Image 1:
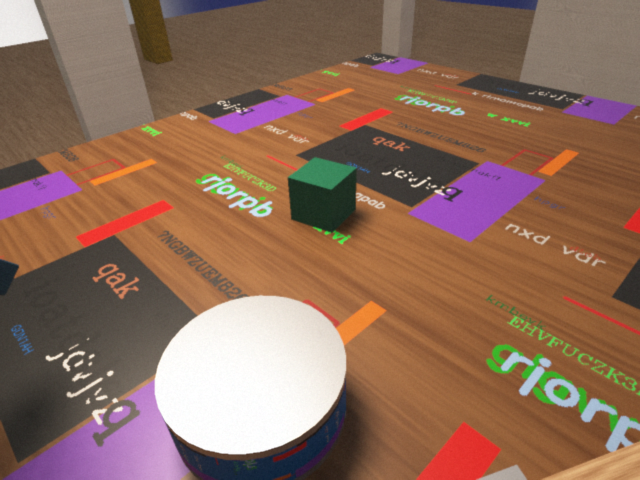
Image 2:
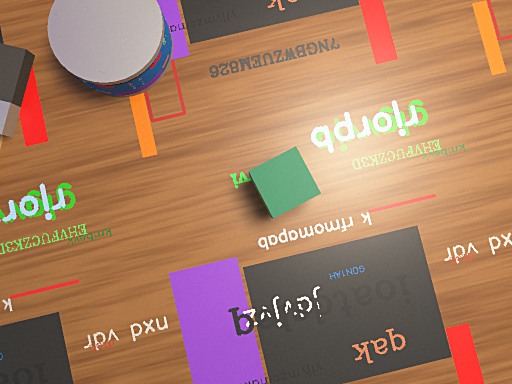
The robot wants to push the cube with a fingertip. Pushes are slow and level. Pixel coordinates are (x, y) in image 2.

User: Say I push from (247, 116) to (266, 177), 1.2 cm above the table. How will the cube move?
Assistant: It slides, and turns counterclockwise by about 15° (seen from above).
